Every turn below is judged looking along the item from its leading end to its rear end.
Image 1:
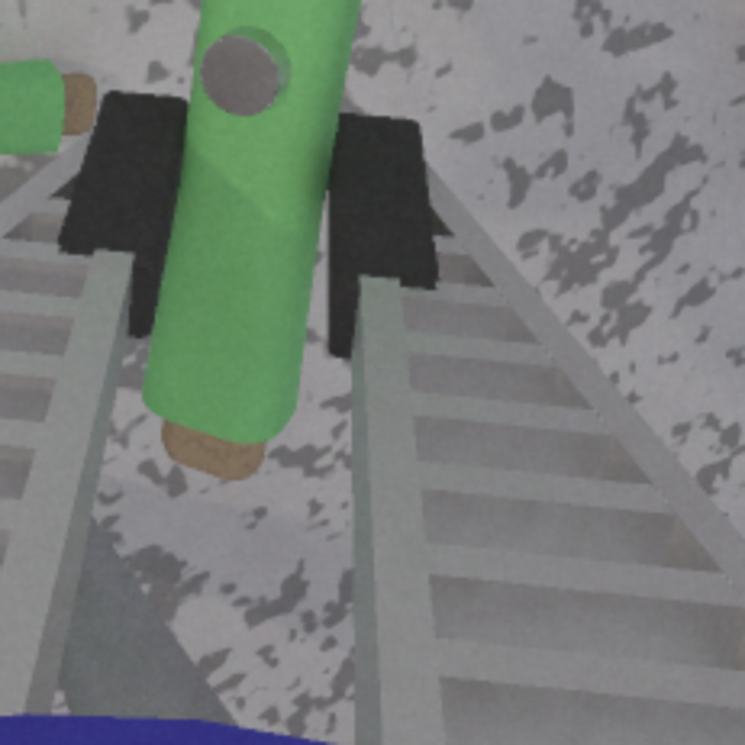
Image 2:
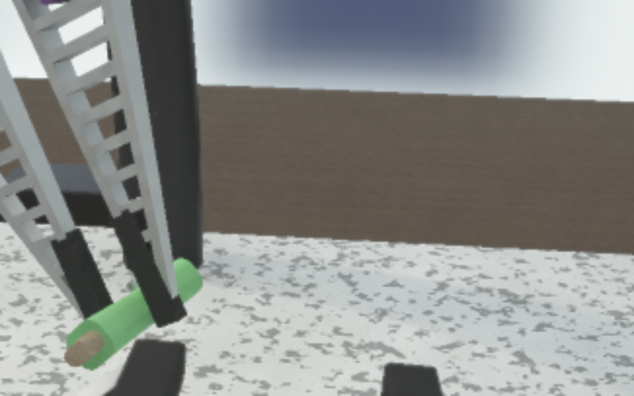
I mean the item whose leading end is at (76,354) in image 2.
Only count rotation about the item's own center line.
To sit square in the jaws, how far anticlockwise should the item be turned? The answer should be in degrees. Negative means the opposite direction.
-18
